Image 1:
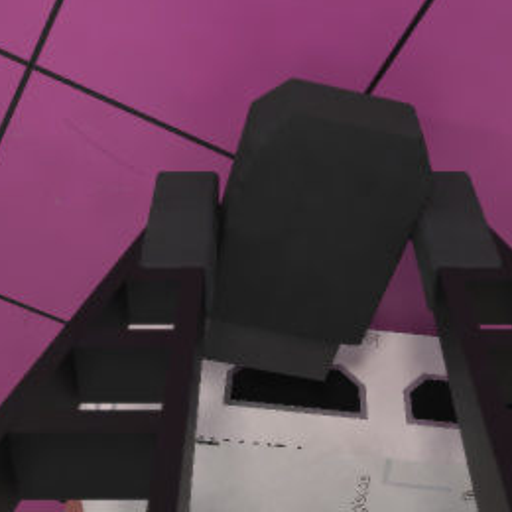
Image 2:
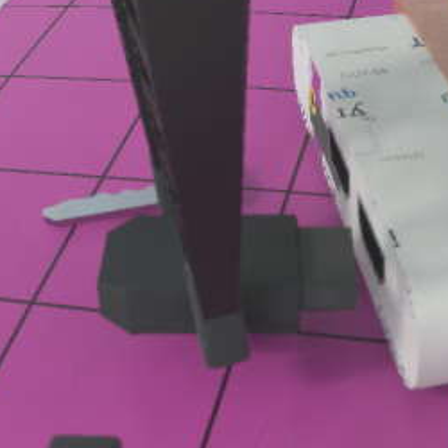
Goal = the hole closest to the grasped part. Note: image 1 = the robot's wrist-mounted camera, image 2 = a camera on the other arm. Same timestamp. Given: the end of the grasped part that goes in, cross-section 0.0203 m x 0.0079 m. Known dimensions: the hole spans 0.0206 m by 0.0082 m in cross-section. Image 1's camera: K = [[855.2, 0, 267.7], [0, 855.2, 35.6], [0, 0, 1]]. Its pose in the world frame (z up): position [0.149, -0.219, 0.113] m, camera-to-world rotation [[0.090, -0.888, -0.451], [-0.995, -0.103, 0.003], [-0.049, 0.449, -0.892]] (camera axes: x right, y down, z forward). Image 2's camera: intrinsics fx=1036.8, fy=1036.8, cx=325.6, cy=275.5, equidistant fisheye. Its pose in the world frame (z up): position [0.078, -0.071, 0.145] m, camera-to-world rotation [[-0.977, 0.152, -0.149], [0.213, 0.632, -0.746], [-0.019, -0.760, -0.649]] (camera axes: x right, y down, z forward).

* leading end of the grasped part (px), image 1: (262, 350)
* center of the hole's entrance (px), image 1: (296, 385)
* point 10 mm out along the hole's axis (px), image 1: (302, 340)
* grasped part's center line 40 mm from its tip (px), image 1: (334, 160)
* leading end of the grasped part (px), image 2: (354, 272)
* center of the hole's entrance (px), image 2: (370, 242)
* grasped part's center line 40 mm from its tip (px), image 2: (150, 272)
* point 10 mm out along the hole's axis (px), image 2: (321, 249)
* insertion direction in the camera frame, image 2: [0.98, -0.15, 0.15]
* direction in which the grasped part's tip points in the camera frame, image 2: [1.00, 0.00, 0.06]
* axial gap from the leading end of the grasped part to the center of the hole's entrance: 4.9 mm
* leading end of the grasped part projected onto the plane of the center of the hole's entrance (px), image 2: (378, 268)
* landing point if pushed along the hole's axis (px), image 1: (259, 371)

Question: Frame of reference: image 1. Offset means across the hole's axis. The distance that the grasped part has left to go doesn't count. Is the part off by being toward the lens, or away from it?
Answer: Away from the lens, 1.5 mm.

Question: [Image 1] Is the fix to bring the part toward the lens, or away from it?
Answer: Toward the lens, 1.5 mm.

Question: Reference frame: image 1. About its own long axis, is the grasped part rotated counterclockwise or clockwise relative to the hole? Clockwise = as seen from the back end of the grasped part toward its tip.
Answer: counterclockwise

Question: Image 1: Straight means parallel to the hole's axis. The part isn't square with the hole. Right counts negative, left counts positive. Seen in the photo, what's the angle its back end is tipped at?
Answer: -10°

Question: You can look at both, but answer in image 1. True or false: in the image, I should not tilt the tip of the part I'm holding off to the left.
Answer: True

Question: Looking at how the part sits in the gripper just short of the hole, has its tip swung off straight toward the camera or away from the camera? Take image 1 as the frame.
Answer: Its tip has swung 3° away from the camera.

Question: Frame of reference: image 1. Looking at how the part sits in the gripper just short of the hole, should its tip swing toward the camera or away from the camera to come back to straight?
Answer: Its tip should swing 3° toward the camera.
